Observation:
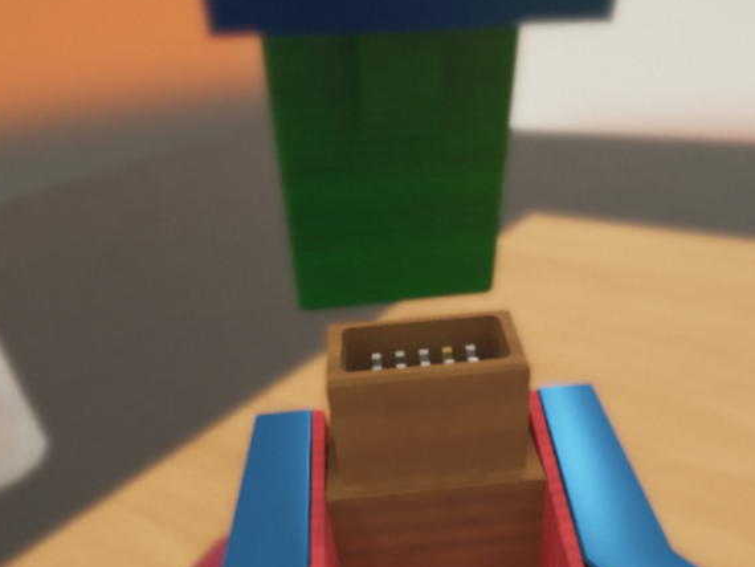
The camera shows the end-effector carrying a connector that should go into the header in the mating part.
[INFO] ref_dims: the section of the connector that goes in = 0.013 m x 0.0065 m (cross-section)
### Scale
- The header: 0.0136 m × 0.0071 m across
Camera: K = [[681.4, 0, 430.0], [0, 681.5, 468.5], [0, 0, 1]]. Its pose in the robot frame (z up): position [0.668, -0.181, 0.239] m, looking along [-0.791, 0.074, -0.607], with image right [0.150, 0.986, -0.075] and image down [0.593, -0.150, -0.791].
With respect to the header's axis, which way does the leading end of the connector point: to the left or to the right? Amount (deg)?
3.8° left
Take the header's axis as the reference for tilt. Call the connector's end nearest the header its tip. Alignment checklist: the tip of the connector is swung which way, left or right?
left
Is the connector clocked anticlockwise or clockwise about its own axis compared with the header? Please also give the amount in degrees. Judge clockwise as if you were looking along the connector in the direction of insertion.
6.6° anticlockwise
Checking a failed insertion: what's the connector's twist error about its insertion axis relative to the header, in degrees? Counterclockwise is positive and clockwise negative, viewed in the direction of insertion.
6.6°
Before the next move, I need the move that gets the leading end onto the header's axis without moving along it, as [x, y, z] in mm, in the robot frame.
[-5.1, 2.5, 0.3]
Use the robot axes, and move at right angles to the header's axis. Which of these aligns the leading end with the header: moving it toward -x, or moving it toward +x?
-x
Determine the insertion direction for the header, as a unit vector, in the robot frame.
[-0.06, -0.02, -1.00]
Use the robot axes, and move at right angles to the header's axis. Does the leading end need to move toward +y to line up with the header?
Yes
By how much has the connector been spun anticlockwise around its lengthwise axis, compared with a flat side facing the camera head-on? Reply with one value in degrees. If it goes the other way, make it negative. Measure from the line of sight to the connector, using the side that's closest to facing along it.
8.9
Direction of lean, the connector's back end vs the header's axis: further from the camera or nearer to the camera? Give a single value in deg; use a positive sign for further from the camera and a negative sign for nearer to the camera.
-8.0
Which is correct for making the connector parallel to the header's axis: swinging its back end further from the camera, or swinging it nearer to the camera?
Further
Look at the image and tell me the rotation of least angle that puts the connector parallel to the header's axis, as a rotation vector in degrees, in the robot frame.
[3, -8, 0]
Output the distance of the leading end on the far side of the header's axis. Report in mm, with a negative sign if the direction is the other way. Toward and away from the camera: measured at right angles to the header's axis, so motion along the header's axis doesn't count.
-5.3
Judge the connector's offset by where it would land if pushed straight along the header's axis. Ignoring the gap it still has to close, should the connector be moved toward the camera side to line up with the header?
No
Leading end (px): (390, 277)
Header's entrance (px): (423, 342)
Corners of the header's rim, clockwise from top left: (341, 328), (498, 314), (513, 357), (340, 373)
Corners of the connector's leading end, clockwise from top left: (291, 260), (471, 244), (495, 295), (298, 315)
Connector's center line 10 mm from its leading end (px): (387, 125)
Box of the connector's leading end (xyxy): [291, 244, 495, 315]
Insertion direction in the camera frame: [0.05, 0.76, 0.65]
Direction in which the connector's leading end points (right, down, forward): [-0.02, 0.66, 0.75]
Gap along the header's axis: 8.2 mm
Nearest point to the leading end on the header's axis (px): (417, 244)
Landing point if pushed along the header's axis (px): (400, 379)
